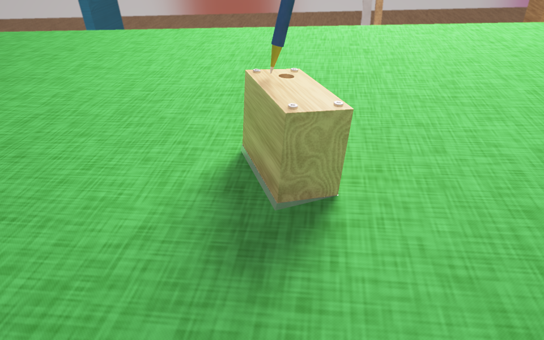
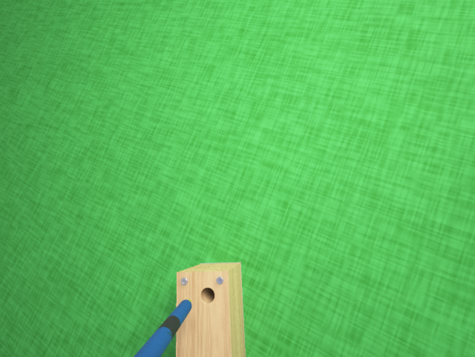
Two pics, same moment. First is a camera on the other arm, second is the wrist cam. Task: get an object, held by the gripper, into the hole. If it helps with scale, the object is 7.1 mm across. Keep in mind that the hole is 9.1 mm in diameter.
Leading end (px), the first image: (270, 73)
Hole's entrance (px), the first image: (286, 76)
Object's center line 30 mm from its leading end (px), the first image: (283, 18)
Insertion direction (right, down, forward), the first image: [-0.07, 0.86, 0.50]
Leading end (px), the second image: (190, 299)
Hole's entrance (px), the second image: (207, 295)
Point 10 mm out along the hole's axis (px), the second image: (202, 299)
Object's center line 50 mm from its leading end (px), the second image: (168, 328)
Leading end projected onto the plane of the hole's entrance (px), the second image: (192, 298)
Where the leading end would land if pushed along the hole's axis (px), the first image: (270, 77)

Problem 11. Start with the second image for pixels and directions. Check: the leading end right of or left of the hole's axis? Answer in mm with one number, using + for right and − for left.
-10.2

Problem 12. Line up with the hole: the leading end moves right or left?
Right

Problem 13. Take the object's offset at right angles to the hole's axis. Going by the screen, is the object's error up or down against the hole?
The error is down on the screen.

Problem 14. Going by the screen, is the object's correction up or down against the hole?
The correction is up on the screen.

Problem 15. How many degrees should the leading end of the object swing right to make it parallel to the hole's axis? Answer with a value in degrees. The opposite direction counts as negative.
+10

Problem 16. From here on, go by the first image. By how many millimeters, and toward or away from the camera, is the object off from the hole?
5.1 mm toward the camera.

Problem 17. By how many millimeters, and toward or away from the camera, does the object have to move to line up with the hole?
5.1 mm away from the camera.
